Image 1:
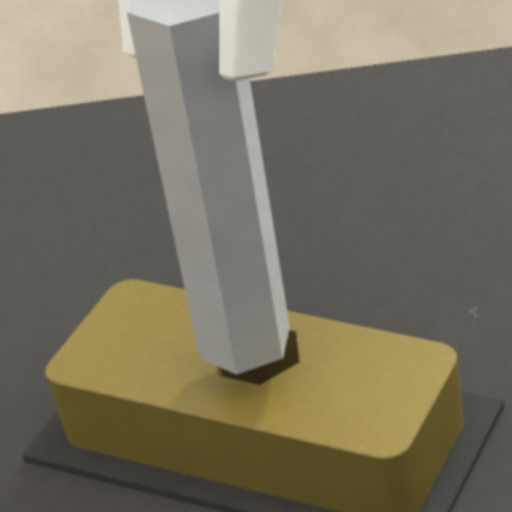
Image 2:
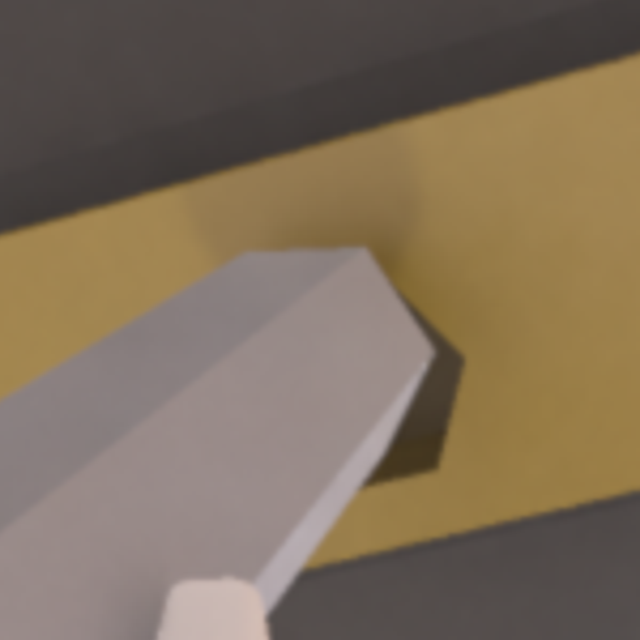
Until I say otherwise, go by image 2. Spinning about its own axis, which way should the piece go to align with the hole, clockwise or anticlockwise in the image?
It should go anticlockwise.
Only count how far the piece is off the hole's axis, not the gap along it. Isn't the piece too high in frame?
Yes
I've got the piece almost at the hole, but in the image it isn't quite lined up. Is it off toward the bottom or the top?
top
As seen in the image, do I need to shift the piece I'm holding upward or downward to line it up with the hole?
downward
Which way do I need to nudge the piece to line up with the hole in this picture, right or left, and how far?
Right, 2 mm
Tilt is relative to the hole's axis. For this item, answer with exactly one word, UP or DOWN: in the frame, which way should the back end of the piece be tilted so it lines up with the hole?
UP
